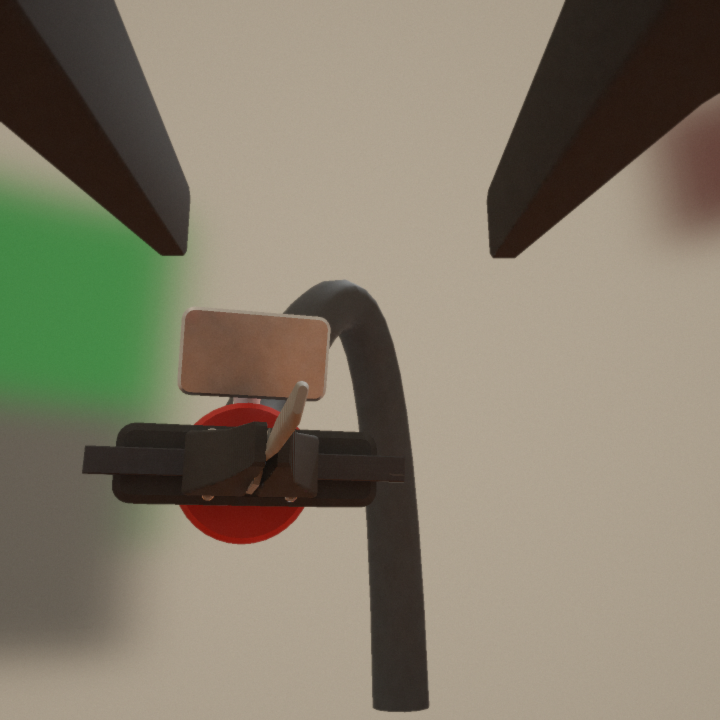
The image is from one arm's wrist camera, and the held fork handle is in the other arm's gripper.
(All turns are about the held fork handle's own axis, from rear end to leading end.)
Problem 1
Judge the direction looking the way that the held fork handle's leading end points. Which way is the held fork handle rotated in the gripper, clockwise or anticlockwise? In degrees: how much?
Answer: 13° anticlockwise
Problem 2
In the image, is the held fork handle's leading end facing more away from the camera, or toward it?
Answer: Toward
